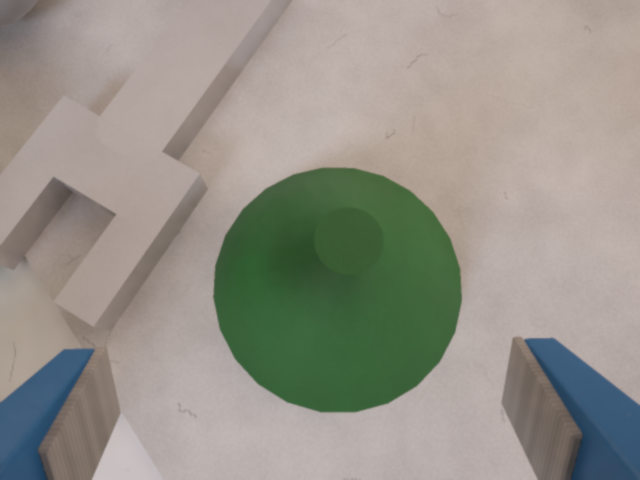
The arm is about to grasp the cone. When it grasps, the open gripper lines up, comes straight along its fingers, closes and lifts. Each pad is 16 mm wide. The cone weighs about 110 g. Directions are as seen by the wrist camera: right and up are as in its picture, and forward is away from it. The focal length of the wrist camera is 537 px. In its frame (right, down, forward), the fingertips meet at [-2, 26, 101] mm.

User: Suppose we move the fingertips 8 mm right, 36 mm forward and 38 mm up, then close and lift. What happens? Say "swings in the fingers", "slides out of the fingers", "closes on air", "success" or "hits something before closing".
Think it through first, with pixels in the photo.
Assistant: Open fingertips: [199, 192] and [488, 187]
Their height above the table: 45 mm
Way in: clear.
The fingers overlap it by 19 mm from their tips.
They meet a corner or a slope.
That's too steep for friction to hold.
Answer: slides out of the fingers

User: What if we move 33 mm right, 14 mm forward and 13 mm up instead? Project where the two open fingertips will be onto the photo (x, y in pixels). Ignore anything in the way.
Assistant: [292, 301] and [633, 293]

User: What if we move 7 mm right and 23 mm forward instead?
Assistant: [184, 353] and [501, 345]

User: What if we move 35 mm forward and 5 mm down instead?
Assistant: [168, 362] and [458, 355]

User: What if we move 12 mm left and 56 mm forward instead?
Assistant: [147, 329] and [399, 324]

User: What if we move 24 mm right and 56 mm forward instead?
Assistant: [269, 329] and [521, 324]
